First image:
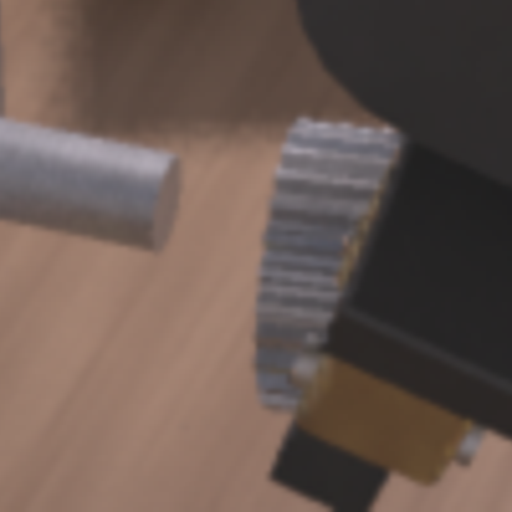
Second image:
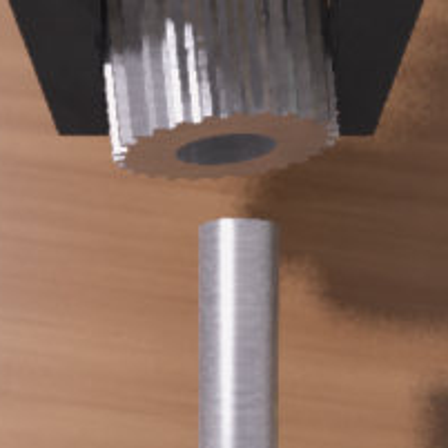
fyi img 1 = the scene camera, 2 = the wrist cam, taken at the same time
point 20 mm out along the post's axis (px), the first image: [389, 250]
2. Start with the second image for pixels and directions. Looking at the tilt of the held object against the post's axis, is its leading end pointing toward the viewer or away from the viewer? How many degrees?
away, 1°
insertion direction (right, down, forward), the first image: [-0.96, -0.16, 0.24]
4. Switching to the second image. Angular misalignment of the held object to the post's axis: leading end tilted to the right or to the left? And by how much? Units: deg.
right, 6°
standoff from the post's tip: 9.8 mm
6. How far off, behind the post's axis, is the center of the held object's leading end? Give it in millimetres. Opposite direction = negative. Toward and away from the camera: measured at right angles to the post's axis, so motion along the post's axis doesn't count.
6.1
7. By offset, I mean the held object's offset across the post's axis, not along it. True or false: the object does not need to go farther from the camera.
True
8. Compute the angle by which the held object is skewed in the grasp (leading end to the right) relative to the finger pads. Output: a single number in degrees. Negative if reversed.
6
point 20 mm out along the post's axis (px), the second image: [239, 32]
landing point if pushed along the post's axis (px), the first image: [173, 242]
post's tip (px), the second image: [239, 228]
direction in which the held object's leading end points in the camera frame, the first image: [-0.98, -0.10, 0.17]
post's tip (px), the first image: [167, 203]
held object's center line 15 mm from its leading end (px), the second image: [212, 9]
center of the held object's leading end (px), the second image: [226, 149]
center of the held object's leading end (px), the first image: [282, 265]
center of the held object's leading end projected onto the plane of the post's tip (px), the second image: [225, 240]
